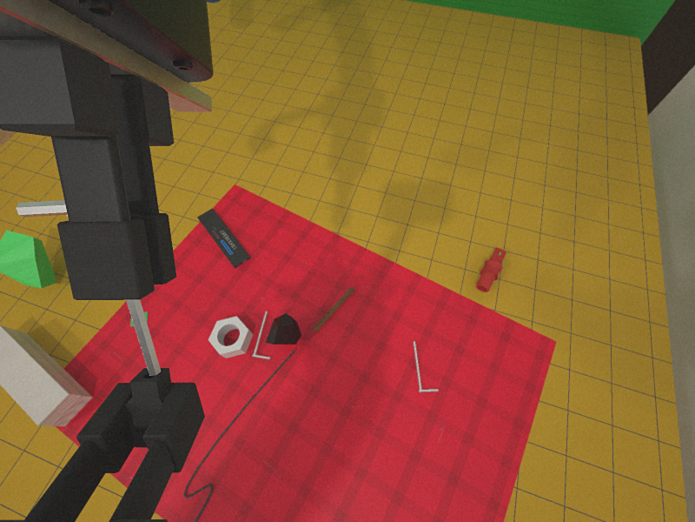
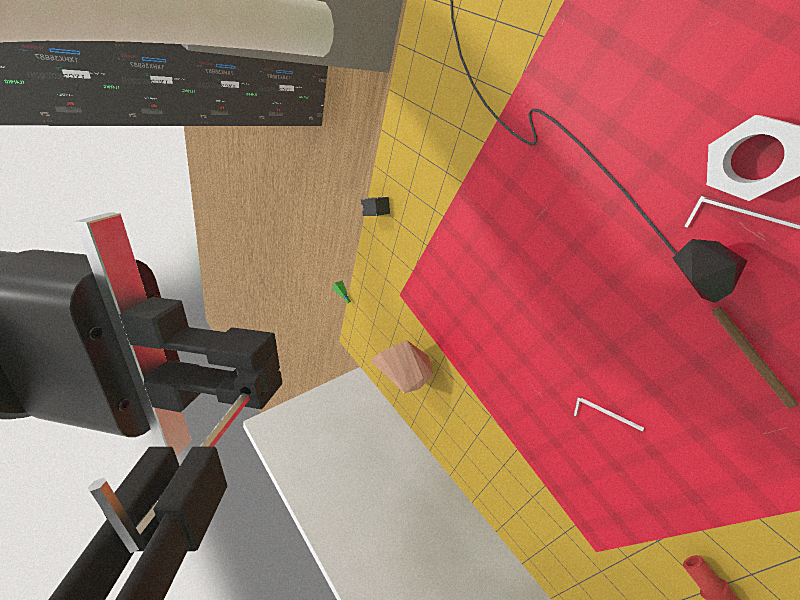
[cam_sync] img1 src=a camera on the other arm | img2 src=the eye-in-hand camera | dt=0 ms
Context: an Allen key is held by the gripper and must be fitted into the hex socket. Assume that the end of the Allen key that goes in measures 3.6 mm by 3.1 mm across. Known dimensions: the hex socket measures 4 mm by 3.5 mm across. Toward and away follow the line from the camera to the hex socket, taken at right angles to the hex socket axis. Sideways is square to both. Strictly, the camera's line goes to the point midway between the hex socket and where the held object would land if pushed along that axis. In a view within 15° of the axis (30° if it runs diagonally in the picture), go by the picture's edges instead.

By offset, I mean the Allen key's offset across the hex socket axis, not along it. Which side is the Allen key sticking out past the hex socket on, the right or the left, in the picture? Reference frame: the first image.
right
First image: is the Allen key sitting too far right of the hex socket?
yes
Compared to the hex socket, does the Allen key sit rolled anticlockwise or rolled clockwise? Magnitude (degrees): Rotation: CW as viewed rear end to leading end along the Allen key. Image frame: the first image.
9 deg anticlockwise
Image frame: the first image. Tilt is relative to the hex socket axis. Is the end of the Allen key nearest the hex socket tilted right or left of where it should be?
right
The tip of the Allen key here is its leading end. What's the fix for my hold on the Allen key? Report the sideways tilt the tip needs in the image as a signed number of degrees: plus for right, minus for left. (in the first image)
-5°
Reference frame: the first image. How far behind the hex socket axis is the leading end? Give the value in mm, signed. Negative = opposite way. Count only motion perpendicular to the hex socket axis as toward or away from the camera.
-1
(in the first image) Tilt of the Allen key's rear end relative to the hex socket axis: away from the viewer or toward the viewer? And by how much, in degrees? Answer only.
6 deg toward
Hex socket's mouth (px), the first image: [150, 374]
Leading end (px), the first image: [155, 372]
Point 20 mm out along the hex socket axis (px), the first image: [140, 315]
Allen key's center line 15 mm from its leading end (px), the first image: [142, 332]
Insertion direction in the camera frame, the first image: [0.00, 0.97, 0.25]
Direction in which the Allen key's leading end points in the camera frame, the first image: [0.02, 0.93, 0.38]
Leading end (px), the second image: [245, 396]
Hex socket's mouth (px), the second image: [245, 391]
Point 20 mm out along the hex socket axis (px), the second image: [222, 433]
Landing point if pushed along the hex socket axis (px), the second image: [246, 395]
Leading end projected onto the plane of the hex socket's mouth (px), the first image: [155, 374]
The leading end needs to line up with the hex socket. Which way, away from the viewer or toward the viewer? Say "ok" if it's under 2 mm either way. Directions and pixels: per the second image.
ok
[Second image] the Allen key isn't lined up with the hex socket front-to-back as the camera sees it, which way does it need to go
forward, toward the camera
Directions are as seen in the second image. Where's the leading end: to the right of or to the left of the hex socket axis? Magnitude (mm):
1 mm right
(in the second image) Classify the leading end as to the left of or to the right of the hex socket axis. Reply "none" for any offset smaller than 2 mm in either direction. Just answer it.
none
